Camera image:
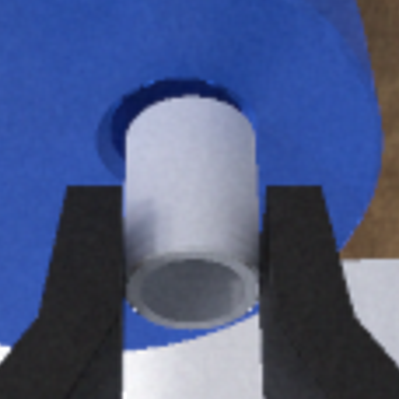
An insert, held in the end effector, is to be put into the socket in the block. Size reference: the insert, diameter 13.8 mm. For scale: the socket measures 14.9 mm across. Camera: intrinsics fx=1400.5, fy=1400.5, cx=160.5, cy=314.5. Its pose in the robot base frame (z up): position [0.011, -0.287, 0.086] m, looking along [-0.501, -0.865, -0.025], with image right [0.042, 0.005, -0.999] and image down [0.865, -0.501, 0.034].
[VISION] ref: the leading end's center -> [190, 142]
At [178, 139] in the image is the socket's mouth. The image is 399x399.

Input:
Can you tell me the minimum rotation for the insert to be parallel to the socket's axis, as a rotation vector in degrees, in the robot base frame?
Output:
[0, 2, 2]
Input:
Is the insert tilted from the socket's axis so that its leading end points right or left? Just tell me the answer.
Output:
Right
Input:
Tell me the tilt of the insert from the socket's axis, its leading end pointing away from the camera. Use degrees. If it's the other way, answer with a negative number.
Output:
-2
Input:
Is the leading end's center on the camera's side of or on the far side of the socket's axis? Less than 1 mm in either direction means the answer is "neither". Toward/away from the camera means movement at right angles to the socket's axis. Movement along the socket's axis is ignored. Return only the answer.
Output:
Camera's side
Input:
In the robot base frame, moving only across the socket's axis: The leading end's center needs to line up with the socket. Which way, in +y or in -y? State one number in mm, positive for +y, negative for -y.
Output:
-2.3
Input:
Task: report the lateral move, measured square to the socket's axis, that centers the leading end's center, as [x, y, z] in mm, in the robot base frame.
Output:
[0.3, -2.3, 1.2]
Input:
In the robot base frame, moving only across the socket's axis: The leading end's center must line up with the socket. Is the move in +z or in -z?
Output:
+z
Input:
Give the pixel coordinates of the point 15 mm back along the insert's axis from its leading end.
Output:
[192, 252]
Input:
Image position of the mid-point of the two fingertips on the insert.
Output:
[192, 235]
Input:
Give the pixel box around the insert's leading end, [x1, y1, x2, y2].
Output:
[126, 97, 254, 184]
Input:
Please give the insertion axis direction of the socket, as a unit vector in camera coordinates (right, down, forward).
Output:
[-0.04, -0.79, 0.61]
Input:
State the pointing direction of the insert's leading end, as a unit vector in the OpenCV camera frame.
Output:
[0.00, -0.81, 0.59]
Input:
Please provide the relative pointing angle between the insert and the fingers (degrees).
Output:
0°
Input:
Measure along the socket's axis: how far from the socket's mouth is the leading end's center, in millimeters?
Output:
2.8 mm
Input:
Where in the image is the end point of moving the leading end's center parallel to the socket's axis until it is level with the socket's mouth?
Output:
[189, 124]
